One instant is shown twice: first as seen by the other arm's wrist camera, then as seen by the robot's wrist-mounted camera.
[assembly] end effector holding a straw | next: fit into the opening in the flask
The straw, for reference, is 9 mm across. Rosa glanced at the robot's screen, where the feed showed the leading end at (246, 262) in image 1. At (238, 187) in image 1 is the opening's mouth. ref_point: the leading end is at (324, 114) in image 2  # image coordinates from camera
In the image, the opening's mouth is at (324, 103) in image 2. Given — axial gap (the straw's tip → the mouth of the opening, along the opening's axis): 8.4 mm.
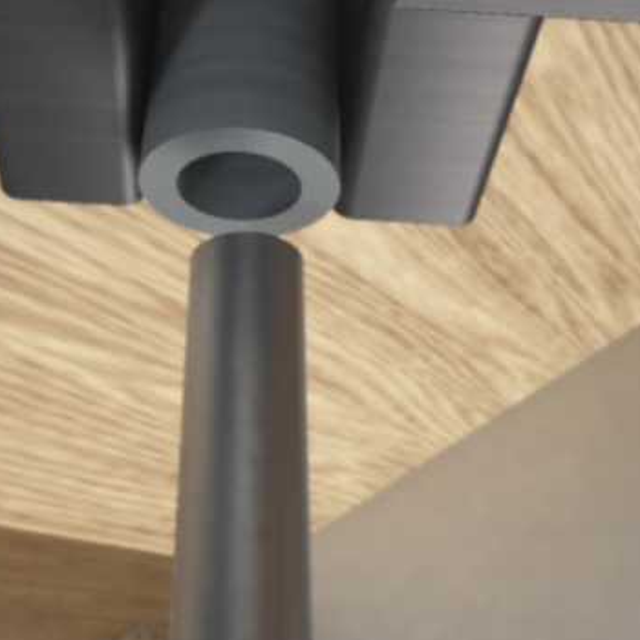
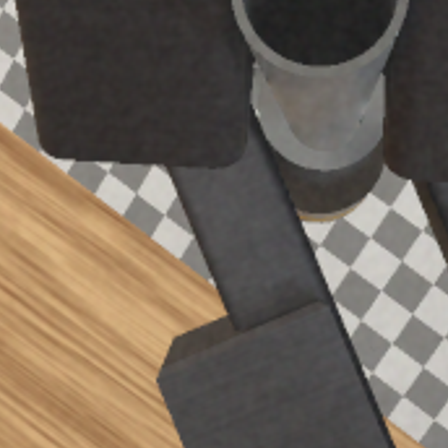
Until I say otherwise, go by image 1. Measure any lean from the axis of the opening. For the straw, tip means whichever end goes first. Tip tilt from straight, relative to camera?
2.3° away from the camera.
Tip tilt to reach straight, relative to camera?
2.3° toward the camera.
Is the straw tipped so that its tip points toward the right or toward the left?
Its tip points toward the left.
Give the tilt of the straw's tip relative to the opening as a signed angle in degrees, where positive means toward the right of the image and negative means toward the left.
-1.8°
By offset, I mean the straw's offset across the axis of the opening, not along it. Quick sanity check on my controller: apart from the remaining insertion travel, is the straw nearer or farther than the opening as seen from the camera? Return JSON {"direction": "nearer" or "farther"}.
{"direction": "nearer"}
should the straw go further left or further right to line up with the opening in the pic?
further left
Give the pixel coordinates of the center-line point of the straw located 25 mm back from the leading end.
(241, 596)
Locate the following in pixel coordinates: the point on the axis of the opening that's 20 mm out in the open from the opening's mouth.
(225, 413)
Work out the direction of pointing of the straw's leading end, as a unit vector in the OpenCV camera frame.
[0.02, -0.79, 0.62]
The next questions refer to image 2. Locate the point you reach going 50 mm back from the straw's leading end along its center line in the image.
(323, 82)
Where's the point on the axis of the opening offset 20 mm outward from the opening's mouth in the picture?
(325, 84)
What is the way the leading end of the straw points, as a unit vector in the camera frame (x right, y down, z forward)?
[0.01, 0.08, 1.00]
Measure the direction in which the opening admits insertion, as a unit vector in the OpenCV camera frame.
[0.00, 0.13, 0.99]
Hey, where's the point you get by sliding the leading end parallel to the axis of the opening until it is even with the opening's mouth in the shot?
(323, 121)
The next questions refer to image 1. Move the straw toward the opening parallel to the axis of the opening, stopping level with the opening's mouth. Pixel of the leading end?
(251, 174)
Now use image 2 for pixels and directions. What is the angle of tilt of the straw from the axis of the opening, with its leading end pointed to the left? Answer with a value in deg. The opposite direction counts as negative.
-0.8
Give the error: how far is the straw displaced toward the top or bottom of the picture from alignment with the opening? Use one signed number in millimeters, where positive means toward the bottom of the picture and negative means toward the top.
+2.3 mm
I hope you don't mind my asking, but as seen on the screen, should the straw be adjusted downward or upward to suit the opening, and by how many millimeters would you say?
Upward, 2.3 mm
